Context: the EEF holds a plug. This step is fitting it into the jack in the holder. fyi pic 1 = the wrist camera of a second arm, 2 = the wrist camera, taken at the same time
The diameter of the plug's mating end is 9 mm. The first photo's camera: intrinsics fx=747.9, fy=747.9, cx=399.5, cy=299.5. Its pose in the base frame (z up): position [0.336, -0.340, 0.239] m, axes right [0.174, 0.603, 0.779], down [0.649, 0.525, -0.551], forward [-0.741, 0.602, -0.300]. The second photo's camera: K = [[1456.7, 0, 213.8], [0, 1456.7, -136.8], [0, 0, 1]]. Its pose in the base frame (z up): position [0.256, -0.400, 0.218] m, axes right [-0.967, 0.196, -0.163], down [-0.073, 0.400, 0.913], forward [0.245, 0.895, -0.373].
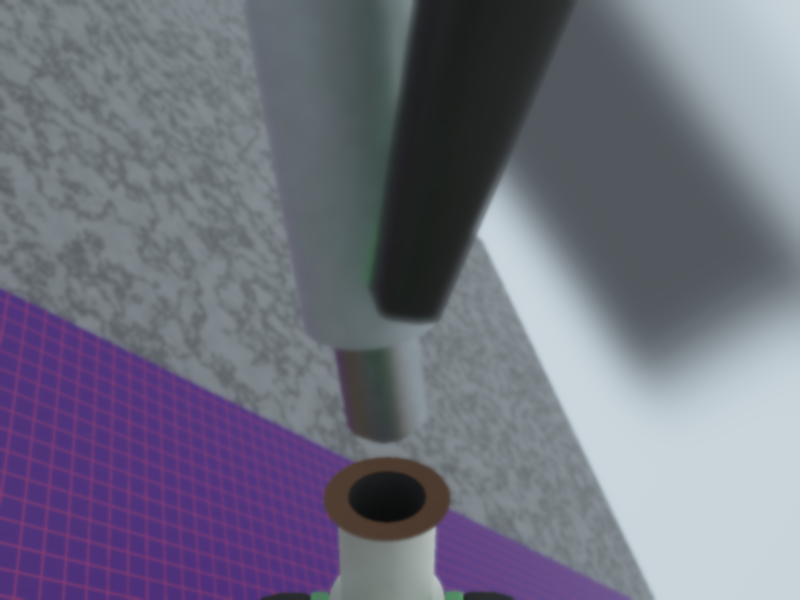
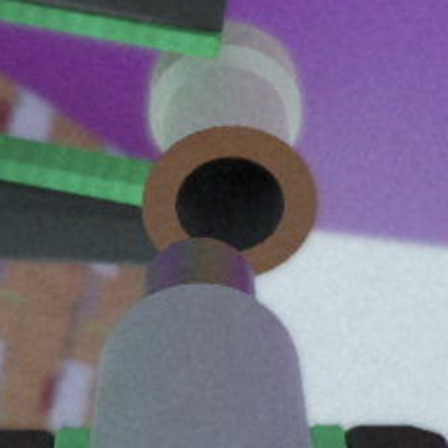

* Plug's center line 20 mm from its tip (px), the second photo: (200,427)
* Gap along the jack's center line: 12.1 mm
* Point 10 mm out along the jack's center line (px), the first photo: (387,427)
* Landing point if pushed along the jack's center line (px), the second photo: (197,201)
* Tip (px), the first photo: (388,425)
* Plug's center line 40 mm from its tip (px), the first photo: (335,51)
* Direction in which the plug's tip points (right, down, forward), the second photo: [-0.01, -0.19, 0.98]

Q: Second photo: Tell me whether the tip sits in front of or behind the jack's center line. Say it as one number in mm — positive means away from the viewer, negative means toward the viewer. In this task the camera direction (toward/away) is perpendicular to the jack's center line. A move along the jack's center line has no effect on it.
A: -0.4
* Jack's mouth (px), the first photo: (387,496)
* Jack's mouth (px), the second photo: (229,204)
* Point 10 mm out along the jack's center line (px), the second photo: (233,270)
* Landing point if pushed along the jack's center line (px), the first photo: (388,511)

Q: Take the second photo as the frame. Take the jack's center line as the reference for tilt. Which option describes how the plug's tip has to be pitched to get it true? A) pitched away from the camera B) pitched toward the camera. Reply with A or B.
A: B

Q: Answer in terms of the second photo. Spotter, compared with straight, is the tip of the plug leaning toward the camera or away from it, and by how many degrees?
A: Away from the camera, 7°
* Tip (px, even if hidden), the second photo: (198,282)
